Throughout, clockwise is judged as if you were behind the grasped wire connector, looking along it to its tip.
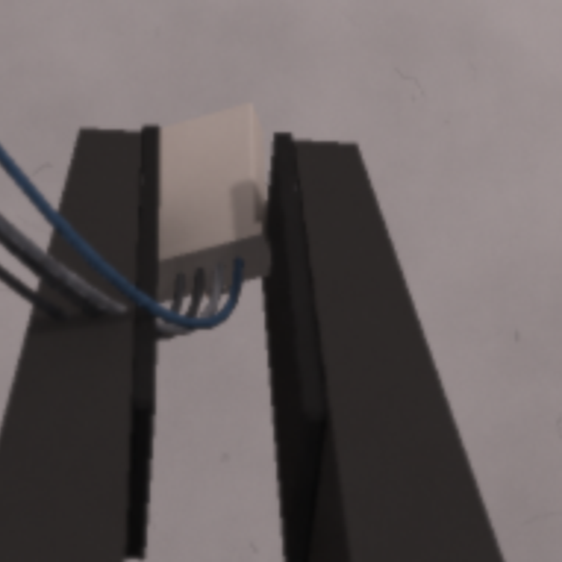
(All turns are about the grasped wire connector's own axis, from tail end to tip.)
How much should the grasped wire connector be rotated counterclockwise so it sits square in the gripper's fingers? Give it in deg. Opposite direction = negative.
-23
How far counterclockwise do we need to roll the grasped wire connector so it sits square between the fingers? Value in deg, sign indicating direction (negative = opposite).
-23
